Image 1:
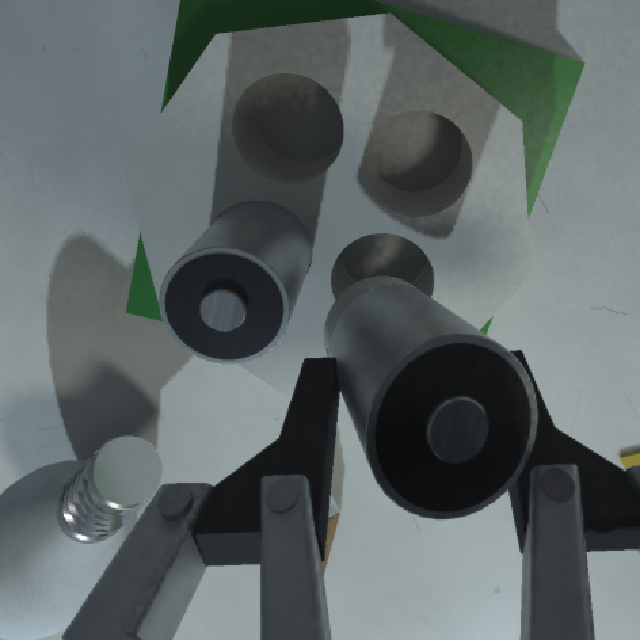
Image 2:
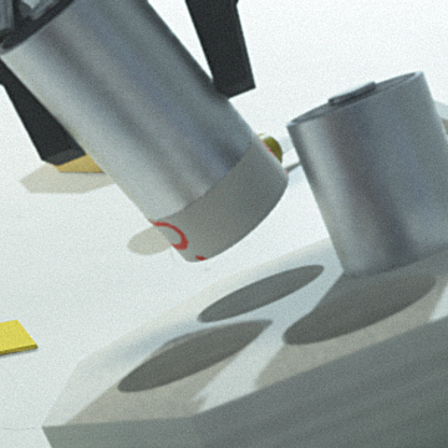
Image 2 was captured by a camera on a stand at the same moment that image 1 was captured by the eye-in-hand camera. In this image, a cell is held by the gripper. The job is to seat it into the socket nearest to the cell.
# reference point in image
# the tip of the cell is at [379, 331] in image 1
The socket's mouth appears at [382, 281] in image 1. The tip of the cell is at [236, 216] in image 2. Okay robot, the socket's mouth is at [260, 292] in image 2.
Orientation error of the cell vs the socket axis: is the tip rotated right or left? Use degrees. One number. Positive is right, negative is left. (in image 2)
17
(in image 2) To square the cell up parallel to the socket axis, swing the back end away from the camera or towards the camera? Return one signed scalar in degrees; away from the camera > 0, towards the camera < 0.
13
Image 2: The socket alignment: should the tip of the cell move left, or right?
left
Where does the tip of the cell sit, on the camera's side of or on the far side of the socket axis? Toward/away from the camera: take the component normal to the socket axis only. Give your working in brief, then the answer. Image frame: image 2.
Image 2: tip at [236, 216], socket at [260, 292]
Image 1: tip at [379, 331], socket at [382, 281]
Let g be the gap along the axis, d the offset away from image 2's camera, and s the offset to the right in image 2
s ≈ 1.5 mm
In image 2 it looks 15.3 mm out along the axis: 0.98 g + 0.19 d = 15.3
In image 1 it looks 11.4 mm out along the axis: 0.45 g + 0.86 d + 0.23 s = 11.4
Solving: g = 14.6 mm, d = 5.2 mm
Final answer: far side
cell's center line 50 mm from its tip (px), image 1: [456, 427]
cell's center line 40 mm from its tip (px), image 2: [93, 50]
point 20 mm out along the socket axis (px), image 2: [219, 195]
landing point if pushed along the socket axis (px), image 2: [265, 285]
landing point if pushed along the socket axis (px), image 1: [381, 300]
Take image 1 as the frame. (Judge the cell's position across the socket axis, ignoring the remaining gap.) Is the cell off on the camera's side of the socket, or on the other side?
the other side
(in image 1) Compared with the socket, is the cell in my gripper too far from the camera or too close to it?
It's too far from the camera.
